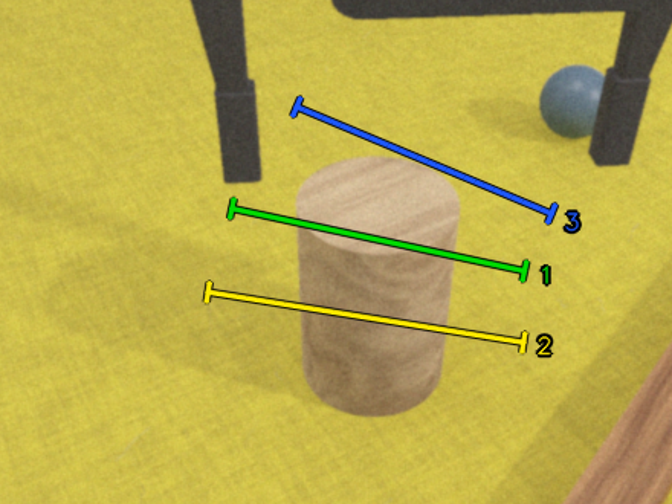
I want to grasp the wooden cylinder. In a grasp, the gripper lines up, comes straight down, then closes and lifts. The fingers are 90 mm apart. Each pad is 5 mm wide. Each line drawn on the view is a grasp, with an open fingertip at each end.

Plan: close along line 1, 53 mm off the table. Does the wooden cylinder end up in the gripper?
Yes.
